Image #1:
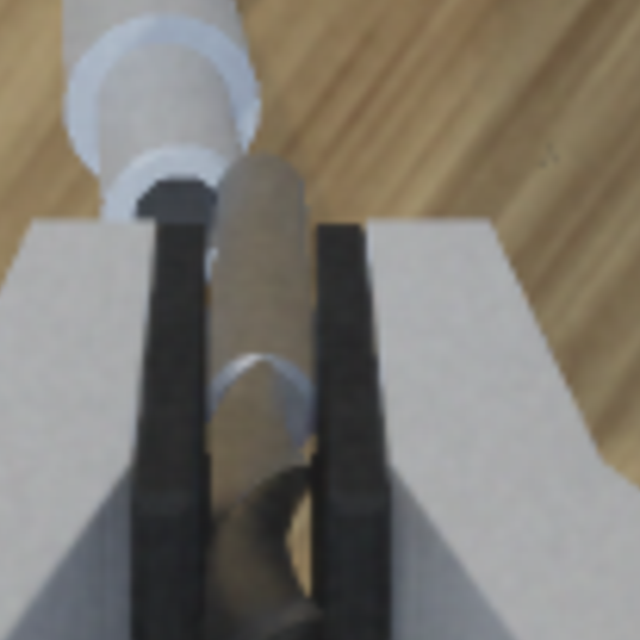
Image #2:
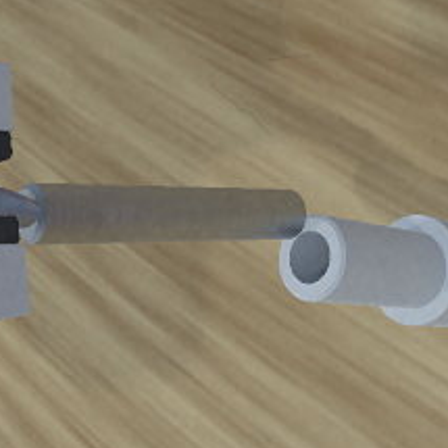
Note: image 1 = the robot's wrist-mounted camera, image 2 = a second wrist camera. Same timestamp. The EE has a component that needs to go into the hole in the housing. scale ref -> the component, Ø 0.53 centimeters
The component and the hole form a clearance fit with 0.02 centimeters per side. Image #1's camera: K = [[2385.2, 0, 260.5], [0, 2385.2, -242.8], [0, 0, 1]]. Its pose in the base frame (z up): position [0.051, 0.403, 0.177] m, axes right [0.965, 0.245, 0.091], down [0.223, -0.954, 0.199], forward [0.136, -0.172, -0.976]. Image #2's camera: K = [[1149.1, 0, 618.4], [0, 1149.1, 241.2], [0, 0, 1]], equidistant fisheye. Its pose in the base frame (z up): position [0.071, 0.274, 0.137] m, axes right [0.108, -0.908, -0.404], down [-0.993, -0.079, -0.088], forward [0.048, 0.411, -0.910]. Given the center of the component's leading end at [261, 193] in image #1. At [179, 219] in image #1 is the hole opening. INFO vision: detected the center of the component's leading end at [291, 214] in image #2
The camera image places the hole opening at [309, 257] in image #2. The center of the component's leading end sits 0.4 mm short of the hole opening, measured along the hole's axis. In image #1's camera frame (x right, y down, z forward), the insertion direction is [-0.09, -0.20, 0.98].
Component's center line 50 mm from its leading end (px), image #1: [261, 581]
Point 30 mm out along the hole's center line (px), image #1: [216, 465]
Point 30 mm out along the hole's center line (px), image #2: [89, 229]
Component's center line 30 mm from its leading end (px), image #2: [58, 213]
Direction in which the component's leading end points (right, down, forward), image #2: [0.46, -0.02, 0.89]
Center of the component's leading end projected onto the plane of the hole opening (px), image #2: [294, 214]
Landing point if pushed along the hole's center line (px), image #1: [260, 190]
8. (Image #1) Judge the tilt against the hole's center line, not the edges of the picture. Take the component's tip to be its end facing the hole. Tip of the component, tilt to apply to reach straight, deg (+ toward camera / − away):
5.5°
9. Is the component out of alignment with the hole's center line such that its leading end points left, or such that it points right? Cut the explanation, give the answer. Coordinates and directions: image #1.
Right
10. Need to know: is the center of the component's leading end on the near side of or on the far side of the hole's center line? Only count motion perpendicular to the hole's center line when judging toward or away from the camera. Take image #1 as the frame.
Near side
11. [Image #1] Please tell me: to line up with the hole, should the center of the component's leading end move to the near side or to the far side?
Far side
